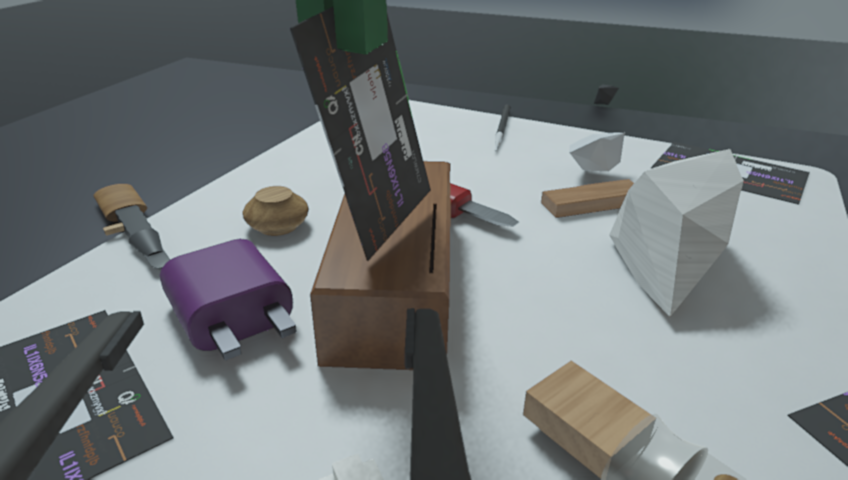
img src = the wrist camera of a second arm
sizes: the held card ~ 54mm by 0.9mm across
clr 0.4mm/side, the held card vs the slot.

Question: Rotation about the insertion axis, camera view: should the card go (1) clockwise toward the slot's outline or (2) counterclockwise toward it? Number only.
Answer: 2
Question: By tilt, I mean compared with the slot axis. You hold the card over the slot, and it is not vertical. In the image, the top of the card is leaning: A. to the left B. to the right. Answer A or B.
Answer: A
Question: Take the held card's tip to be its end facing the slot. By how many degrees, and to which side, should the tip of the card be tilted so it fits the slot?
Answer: 14° to the left
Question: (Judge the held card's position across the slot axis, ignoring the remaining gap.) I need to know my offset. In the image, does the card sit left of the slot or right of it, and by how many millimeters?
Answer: Left of it, 12.9 mm
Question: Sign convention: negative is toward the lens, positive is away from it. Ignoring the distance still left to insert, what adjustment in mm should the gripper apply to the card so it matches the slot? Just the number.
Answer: -1.4
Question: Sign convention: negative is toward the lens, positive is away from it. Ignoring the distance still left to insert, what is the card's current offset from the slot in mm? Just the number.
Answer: 1.4
